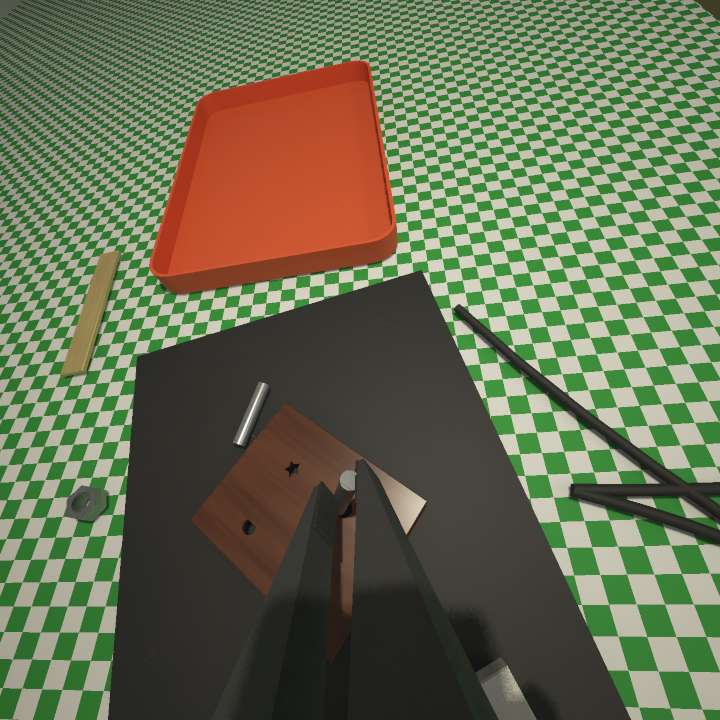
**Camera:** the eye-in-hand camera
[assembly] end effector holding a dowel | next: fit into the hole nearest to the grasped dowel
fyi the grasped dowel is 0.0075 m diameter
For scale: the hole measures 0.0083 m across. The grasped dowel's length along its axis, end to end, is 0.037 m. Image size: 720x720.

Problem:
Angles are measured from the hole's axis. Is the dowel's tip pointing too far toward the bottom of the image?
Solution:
Yes
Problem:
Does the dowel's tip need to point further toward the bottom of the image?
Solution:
No
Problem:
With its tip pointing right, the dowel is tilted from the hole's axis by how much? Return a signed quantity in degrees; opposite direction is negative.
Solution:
-18
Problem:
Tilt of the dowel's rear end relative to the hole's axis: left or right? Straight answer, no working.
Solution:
Right
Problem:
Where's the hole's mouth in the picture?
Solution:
(343, 508)
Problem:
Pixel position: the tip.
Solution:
(338, 506)
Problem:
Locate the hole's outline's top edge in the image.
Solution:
(343, 499)
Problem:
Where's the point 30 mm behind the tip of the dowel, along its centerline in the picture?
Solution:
(347, 486)
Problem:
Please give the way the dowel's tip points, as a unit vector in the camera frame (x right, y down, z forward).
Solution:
[-0.16, 0.59, 0.80]
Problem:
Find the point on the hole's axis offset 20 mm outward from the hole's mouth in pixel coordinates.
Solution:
(334, 502)
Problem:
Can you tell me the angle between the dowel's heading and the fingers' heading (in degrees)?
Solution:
54°
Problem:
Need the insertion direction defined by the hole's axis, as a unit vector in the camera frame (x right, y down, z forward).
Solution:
[0.16, 0.48, 0.86]
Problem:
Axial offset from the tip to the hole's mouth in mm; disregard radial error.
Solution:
Can't tell exactly from nearly end-on: probably 4 to 23 mm. A look from the side would help.
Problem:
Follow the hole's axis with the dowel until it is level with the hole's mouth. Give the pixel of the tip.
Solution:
(341, 508)
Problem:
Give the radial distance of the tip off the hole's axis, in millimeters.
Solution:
0.8 mm
